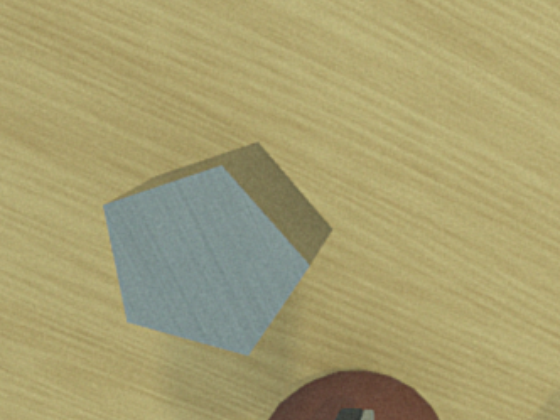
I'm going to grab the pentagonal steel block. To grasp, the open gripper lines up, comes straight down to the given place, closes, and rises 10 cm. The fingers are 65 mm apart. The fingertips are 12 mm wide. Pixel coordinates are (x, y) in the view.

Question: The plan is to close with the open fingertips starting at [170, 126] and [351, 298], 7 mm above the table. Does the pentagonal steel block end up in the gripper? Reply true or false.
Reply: true
